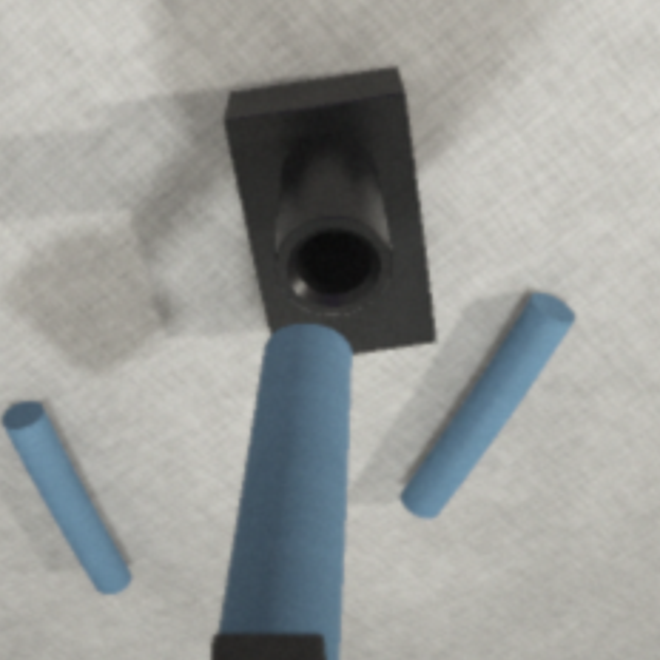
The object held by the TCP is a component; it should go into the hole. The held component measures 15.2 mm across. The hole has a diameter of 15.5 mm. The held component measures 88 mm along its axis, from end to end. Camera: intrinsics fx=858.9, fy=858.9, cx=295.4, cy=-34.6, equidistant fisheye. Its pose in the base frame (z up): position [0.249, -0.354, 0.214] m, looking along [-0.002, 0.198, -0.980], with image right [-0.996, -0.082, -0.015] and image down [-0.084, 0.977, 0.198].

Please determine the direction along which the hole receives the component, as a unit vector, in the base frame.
[0.00, 0.00, -1.00]
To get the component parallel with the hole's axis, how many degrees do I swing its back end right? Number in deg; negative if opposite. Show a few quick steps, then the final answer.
Tip at (307, 356)
50 mm back along its center line: (282, 606)
If it were straight, that would be at (305, 585)
The difference has a component of 24.8 px left
At about 8.0 px/mm, that's 24.8 / 8.0 = 3.1 mm
Its back end leans asin(3.1 / 50) = 4° that way, so its tip points right
Final answer: 4
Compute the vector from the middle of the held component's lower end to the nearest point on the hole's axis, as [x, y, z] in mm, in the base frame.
[-5.2, 0.1, 0.0]
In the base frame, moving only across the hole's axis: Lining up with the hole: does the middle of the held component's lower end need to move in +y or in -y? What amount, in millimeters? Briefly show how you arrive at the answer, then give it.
Move right ≈ 5.2 mm, along [-0.99, -0.11, 0.00]
Move away from the camera ≈ 0.7 mm, along [-0.11, 0.99, 0.00]
y: 5.2 × -0.11 + 0.7 × 0.99 = 0.1 mm
Final answer: +y, 0.1 mm
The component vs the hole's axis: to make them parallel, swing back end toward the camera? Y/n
yes
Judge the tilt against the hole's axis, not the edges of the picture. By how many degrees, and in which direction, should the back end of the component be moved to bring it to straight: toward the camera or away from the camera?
6°, toward the camera
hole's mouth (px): (333, 268)
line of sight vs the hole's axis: 32°
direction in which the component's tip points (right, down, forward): [0.07, -0.30, 0.95]
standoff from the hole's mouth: 30.2 mm
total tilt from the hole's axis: 7°
